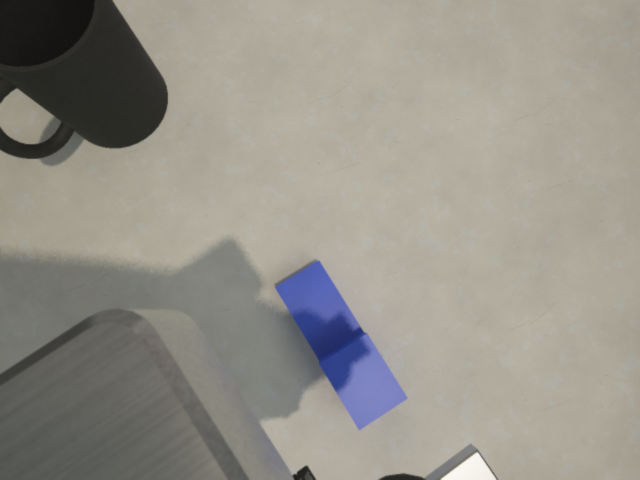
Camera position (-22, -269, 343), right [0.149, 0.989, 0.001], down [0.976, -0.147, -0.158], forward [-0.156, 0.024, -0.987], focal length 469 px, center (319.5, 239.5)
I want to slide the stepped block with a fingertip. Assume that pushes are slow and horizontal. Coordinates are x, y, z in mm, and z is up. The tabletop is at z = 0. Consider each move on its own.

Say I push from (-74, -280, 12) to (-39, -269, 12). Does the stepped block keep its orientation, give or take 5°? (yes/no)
yes

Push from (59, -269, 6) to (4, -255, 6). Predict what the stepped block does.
It slides, and turns counterclockwise by about 15° (seen from above).

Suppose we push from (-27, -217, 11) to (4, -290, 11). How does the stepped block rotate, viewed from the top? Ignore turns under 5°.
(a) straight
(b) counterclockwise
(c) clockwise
b

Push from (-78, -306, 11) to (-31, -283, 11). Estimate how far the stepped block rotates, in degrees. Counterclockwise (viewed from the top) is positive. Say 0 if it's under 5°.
0

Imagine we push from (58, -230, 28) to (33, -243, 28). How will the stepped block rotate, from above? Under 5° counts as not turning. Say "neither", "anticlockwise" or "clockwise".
neither

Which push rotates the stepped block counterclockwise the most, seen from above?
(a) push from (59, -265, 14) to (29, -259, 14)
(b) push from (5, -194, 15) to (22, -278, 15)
(a)

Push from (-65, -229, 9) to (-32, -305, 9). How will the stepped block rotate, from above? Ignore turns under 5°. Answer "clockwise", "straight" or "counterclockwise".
counterclockwise

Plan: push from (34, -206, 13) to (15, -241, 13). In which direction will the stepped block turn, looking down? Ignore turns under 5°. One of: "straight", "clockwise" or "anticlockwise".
clockwise
